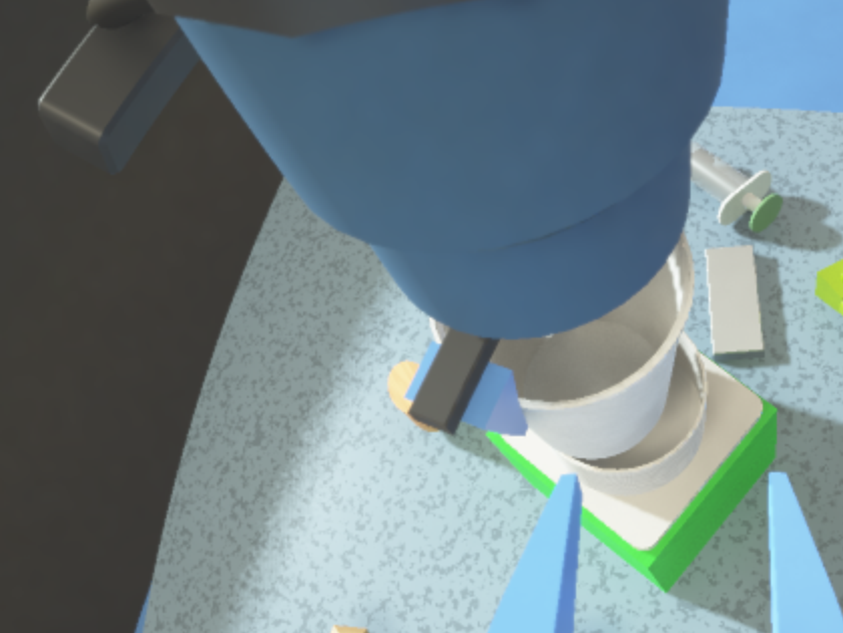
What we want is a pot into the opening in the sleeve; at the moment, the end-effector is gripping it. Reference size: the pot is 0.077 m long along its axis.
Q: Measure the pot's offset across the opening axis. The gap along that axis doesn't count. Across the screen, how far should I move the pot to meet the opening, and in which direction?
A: 8 mm to the right
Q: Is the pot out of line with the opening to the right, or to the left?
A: left
